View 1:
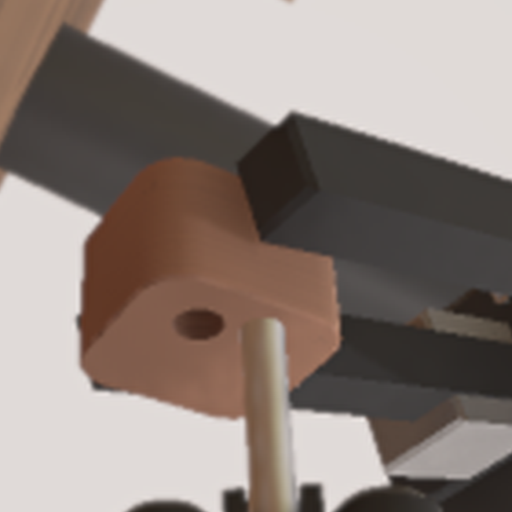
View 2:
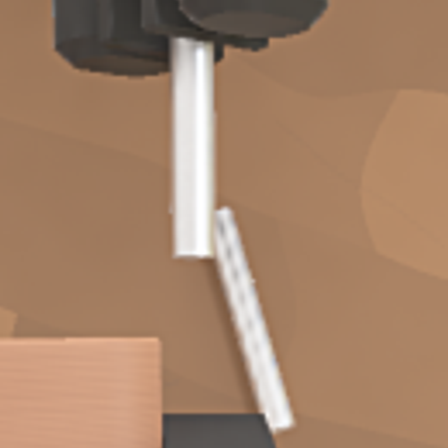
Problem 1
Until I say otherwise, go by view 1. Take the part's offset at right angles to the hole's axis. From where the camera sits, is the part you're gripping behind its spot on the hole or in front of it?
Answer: In front

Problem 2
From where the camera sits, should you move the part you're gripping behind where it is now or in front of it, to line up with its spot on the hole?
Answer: Behind

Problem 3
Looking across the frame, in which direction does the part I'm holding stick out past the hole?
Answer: To the right.

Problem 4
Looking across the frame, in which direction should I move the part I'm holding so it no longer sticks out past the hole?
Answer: To the left.
